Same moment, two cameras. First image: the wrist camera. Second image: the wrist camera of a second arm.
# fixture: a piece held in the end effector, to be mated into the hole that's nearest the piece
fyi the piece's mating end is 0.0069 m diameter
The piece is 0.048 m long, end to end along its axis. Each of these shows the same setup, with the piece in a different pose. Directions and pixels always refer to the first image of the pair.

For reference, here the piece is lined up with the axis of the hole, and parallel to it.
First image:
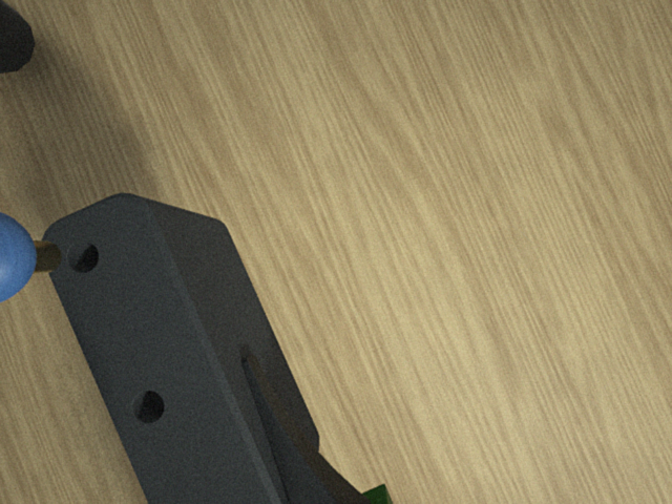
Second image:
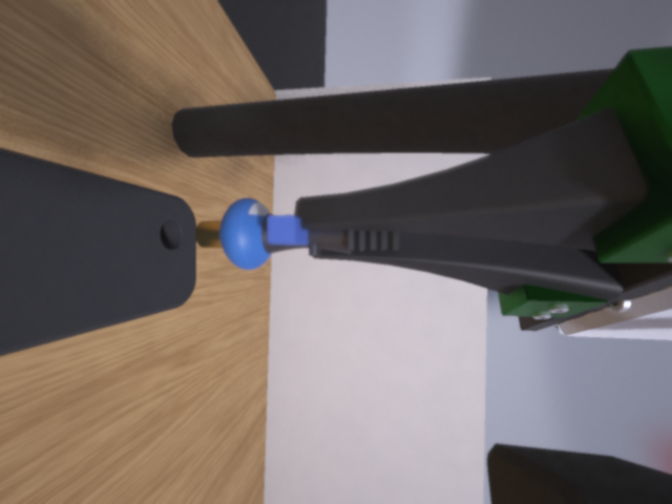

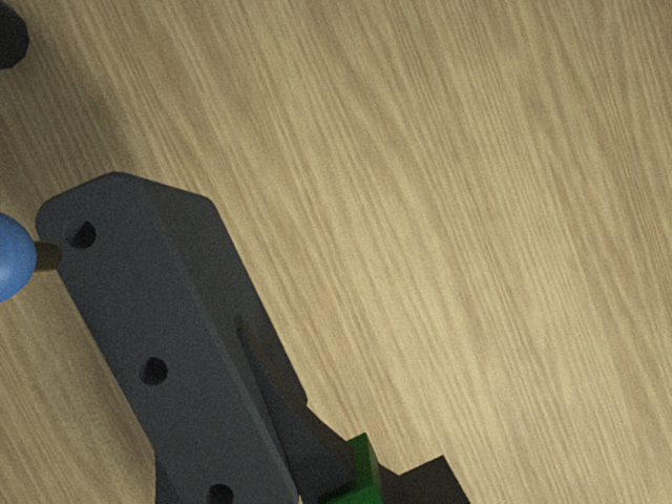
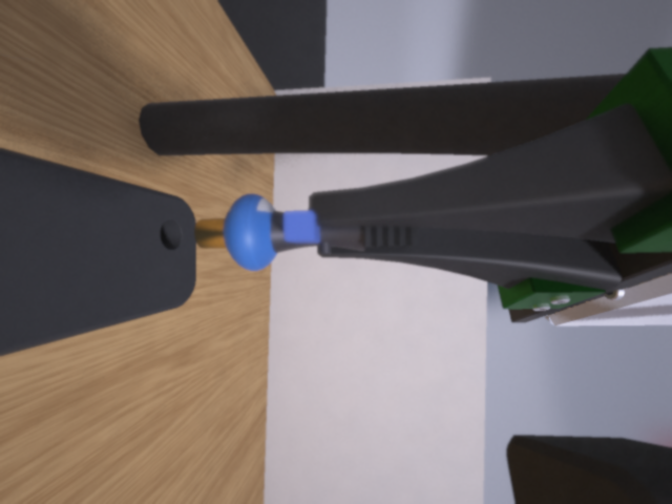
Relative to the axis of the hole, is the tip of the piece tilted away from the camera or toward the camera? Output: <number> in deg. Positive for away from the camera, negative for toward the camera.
-3

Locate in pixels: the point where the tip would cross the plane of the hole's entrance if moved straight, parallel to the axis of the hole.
(90, 252)

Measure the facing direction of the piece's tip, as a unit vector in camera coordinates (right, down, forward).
[0.01, 0.01, 1.00]

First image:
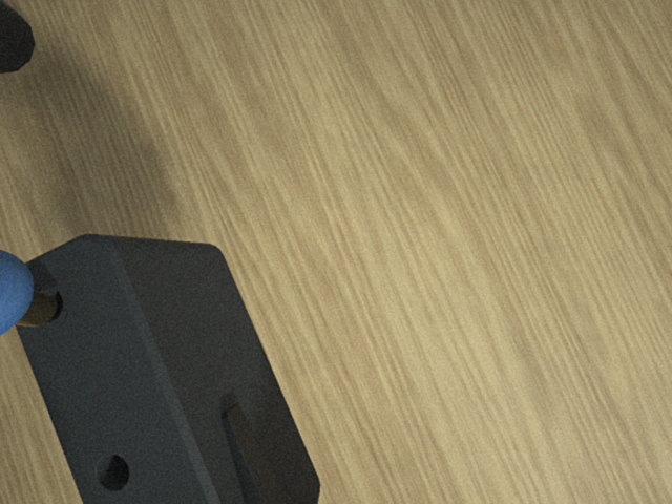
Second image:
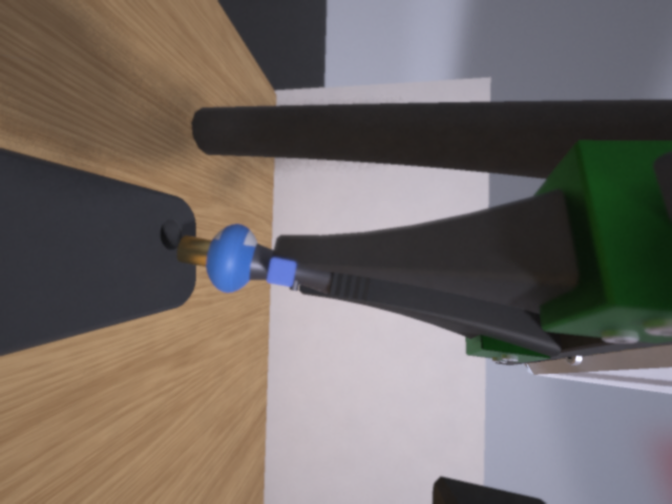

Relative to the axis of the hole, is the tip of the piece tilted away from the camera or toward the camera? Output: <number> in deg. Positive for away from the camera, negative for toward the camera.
7

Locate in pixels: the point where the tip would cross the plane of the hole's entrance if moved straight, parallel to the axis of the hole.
(63, 306)

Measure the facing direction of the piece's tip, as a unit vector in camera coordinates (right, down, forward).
[0.04, 0.36, 0.93]

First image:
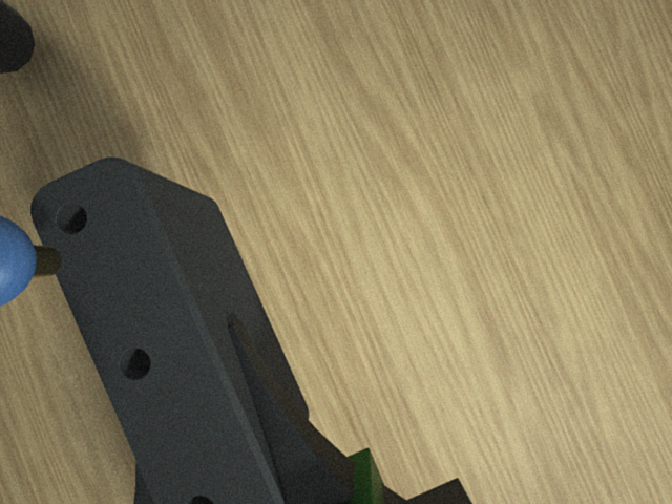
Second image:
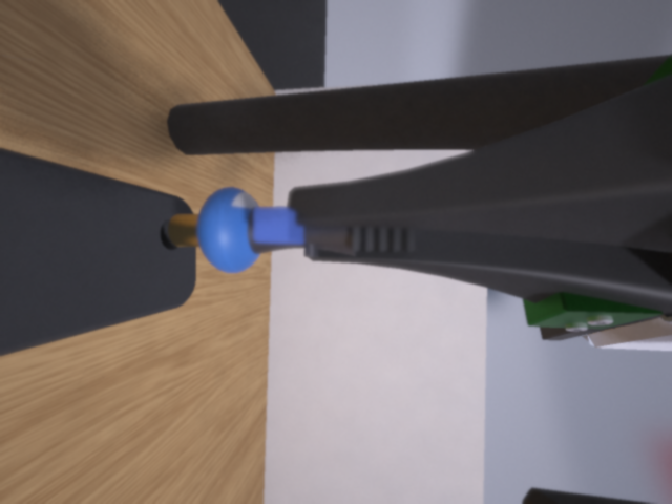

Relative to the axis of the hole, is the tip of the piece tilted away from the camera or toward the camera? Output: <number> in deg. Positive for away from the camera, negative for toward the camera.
0

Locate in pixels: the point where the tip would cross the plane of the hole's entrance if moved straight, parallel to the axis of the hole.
(89, 260)

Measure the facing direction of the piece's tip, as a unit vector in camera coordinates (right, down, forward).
[0.01, 0.03, 1.00]

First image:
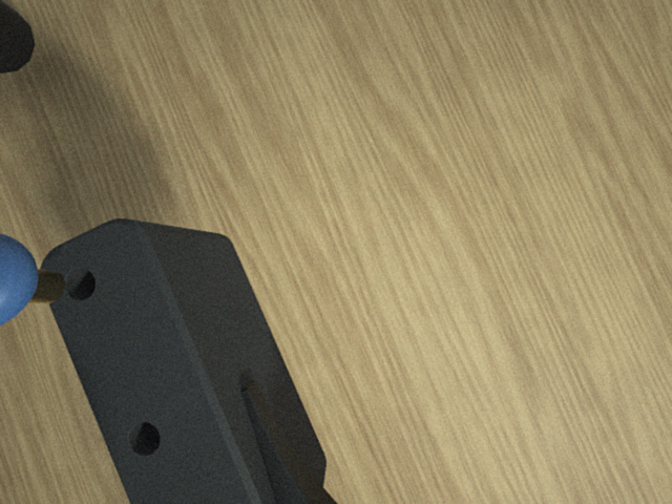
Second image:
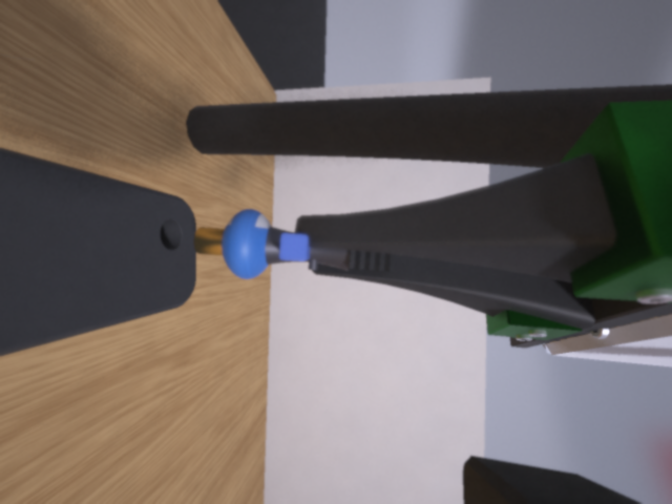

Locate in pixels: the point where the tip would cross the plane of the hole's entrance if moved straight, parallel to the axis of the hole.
(86, 283)

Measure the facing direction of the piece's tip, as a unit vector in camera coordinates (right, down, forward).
[0.07, 0.20, 0.98]
